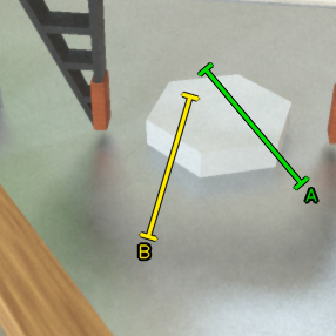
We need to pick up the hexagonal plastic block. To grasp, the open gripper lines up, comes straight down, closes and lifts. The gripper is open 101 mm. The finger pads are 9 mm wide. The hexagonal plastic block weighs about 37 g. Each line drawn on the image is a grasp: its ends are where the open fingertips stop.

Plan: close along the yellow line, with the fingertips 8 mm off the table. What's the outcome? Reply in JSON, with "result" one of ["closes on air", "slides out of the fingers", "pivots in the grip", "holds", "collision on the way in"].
{"result": "collision on the way in"}
